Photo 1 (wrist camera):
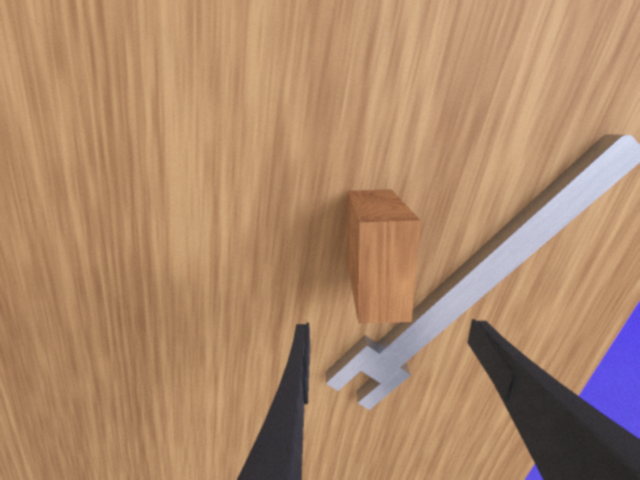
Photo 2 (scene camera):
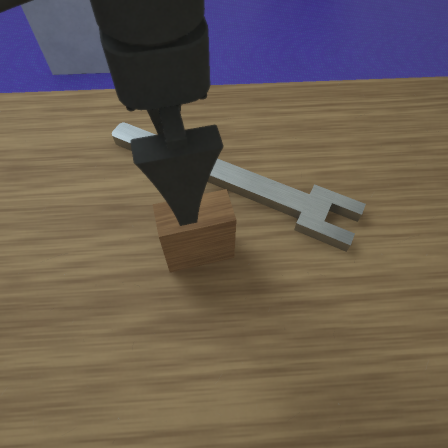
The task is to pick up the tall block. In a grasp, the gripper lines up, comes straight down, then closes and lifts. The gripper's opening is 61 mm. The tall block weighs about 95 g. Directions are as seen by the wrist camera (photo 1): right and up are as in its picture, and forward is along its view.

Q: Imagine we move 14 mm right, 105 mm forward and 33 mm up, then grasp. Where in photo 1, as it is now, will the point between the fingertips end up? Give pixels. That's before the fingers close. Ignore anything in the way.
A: (376, 243)

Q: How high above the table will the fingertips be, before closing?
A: 25 mm

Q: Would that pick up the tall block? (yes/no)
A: yes

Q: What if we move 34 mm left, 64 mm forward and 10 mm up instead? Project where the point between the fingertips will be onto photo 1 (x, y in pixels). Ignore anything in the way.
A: (308, 283)

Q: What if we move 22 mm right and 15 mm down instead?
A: (446, 370)
